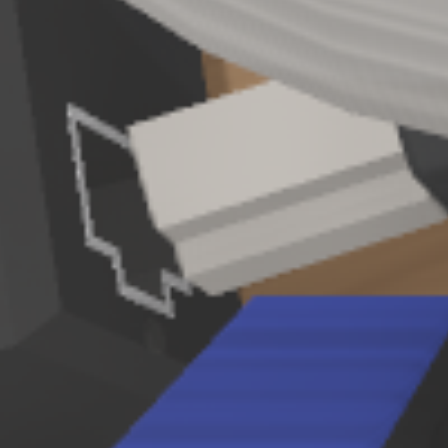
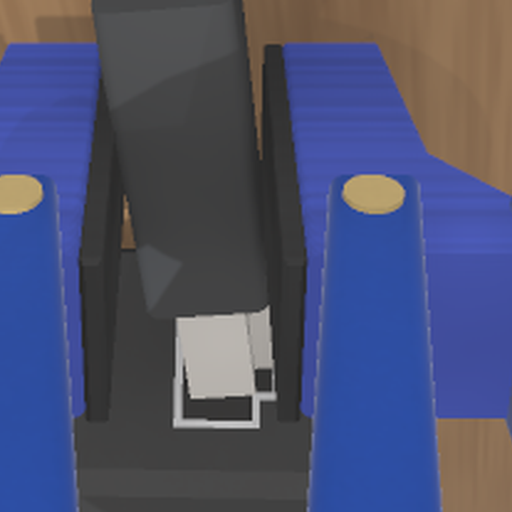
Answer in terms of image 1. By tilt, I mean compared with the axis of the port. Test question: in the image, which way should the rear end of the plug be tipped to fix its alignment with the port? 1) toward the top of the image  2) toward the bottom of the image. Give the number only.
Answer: 2
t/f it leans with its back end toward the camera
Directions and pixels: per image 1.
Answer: false
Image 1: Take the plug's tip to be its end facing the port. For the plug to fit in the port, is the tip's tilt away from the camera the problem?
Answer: No
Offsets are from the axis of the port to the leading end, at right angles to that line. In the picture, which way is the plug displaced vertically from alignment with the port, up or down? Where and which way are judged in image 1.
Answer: Down
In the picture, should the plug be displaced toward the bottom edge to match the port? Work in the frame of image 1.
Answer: No
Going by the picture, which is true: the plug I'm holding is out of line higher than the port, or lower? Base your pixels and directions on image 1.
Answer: lower
